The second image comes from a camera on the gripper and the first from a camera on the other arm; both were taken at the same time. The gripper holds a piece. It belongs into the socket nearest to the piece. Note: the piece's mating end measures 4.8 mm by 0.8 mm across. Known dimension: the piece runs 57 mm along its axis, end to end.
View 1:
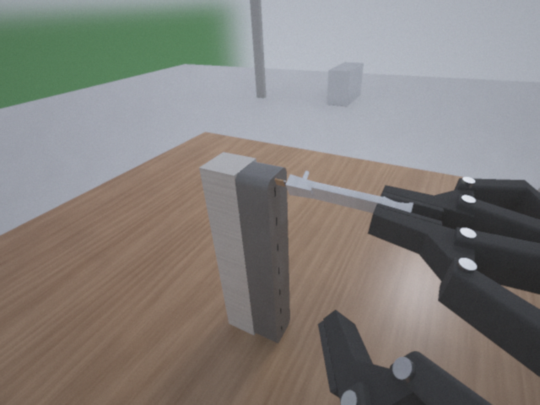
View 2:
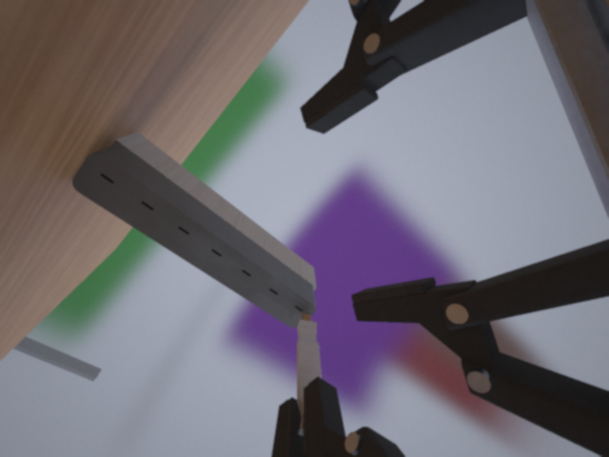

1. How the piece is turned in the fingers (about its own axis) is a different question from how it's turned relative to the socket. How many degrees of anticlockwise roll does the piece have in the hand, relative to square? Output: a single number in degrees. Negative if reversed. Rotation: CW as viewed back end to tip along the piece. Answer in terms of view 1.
27

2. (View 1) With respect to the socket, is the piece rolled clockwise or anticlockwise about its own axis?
Anticlockwise

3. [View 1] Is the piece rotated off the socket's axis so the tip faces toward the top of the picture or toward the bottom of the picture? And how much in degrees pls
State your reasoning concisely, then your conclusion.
Tip at (275,181)
30 mm back along its center line: (341,196)
If it were straight, that would be at (340,195)
The difference has a component of 0.9 px toward the bottom of the picture
At about 2.43 px/mm, that's 0.9 / 2.43 = 0.4 mm
Its back end leans asin(0.4 / 30) = 1° that way, so its tip points toward the top of the picture
Final answer: 1 degree up

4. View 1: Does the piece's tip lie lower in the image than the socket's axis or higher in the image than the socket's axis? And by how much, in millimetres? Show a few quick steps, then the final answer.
Tip at (275,181), socket at (275,191)
Gap along the axis ≈ 0.7 mm
Pushed straight in, it lands at (274,181)
Its miss has a component of 10.3 px toward the top of the picture
Scale that way ≈ 2.19 px/mm
Offset = 10.3 / 2.19 = 4.7 mm
Final answer: 4.7 mm higher

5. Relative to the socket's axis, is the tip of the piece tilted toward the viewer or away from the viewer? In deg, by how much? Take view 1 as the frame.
2 degrees toward

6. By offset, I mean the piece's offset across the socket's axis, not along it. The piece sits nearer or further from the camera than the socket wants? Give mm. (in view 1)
Nearer, 3.1 mm.

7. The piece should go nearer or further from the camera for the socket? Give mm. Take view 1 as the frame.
Further, 3.1 mm.
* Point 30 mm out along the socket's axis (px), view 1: (338,206)
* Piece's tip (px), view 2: (306,315)
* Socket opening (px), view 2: (298,308)
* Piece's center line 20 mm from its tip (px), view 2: (307,346)
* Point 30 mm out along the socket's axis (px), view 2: (301,358)
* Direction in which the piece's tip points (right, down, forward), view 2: [-0.03, -0.46, 0.89]
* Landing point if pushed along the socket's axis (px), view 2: (306,314)
